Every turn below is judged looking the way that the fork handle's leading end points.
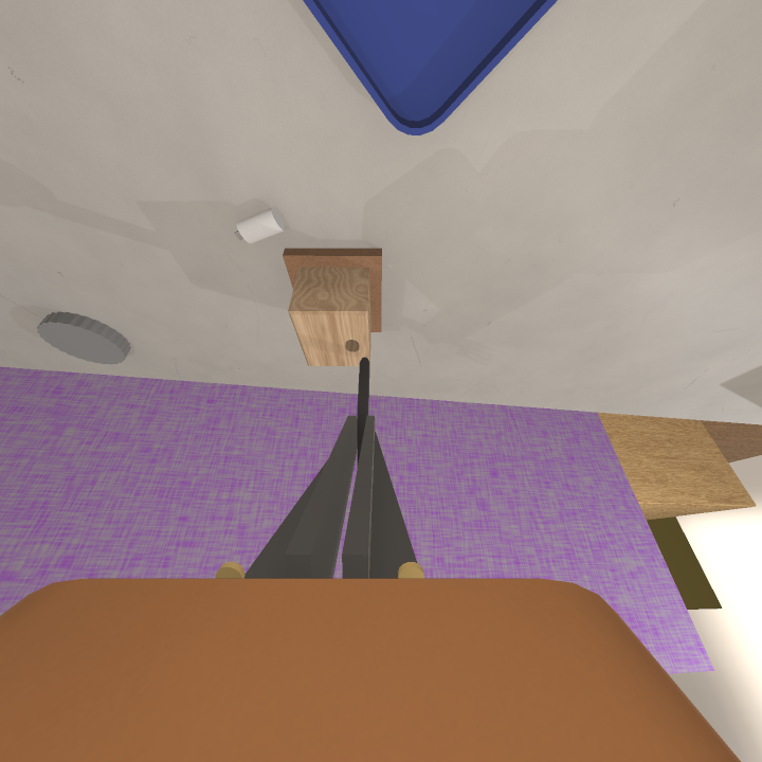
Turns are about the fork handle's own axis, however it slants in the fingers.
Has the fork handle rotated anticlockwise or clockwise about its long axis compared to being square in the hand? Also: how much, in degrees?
0°
